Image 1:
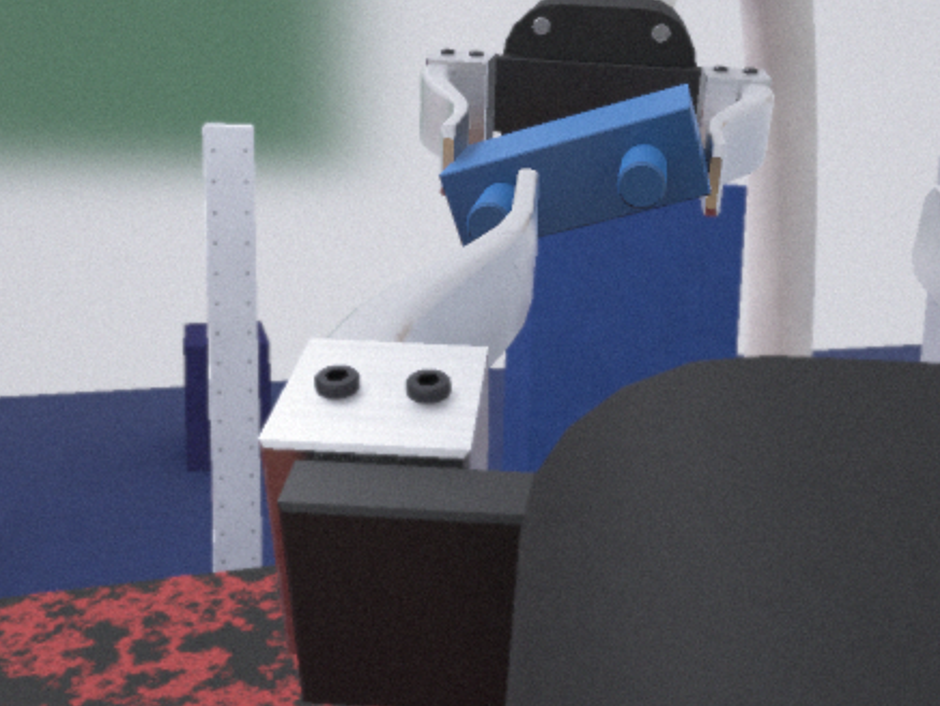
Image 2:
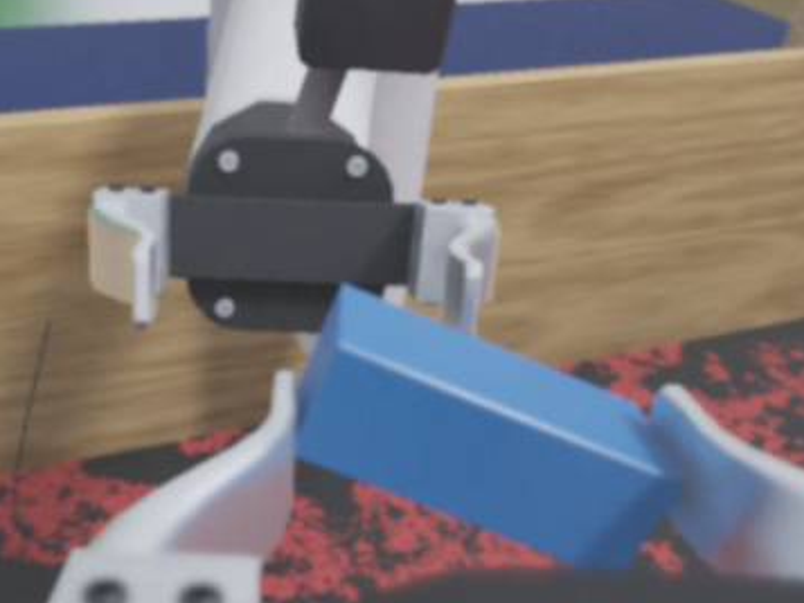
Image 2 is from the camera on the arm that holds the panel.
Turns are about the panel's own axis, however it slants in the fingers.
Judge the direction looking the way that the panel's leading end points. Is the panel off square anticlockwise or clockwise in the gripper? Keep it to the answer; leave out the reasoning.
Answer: Clockwise
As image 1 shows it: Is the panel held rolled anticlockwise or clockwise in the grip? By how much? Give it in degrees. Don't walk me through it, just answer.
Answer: 19.9 degrees anticlockwise
